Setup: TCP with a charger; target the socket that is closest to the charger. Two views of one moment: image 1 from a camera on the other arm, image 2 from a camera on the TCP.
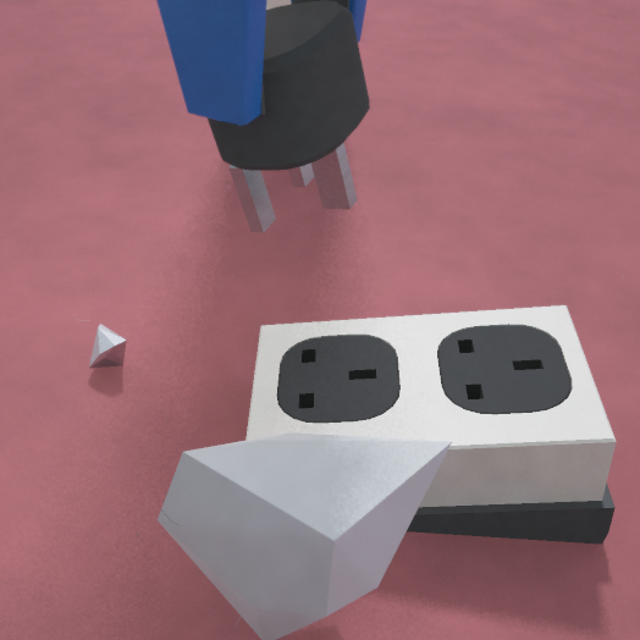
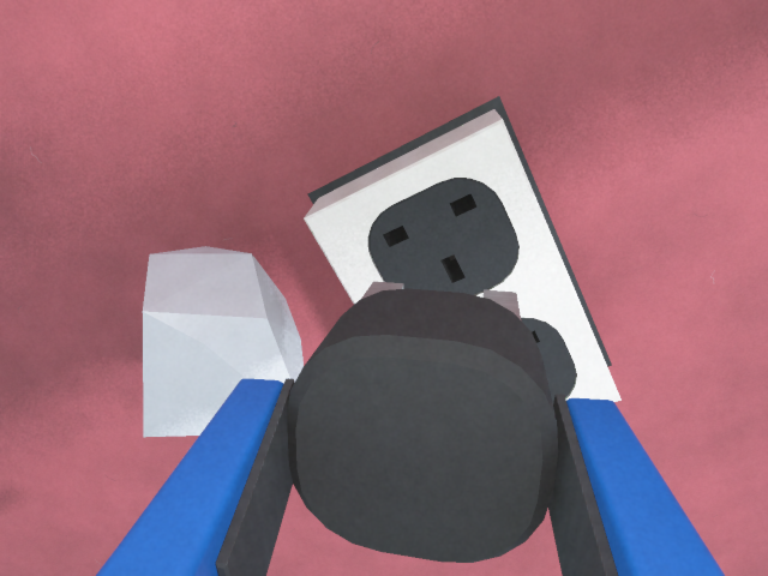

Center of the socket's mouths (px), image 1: x=338, y=375
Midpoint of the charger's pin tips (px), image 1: x=315, y=204
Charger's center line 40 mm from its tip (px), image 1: x=271, y=45
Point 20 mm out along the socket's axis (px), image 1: x=333, y=322
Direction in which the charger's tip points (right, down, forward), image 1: [0.27, 0.69, 0.67]
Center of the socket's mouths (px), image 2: x=442, y=248
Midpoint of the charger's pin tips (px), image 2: x=440, y=339
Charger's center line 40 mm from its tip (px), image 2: x=416, y=451
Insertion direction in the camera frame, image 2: [0.10, -0.41, 0.91]
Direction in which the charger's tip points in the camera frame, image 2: [0.19, -0.28, 0.94]
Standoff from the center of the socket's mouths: 57 mm
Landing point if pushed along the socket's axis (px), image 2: x=439, y=243
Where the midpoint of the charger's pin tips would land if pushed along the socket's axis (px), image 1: x=332, y=376
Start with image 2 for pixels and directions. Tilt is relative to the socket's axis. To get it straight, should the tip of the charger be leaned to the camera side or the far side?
Lean it 8° to the camera side.
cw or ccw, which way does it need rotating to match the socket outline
ccw
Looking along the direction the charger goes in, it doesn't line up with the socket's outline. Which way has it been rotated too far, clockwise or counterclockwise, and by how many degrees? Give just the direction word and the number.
clockwise 28
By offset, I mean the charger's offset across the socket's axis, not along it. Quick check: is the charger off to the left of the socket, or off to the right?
It's off to the left.
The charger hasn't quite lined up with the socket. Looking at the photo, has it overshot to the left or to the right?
It has overshot to the left.
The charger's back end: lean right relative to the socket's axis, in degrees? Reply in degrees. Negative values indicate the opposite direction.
-5
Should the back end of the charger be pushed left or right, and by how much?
Right, 5°
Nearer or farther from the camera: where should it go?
farther
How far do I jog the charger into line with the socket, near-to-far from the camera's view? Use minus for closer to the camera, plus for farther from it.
+2 mm
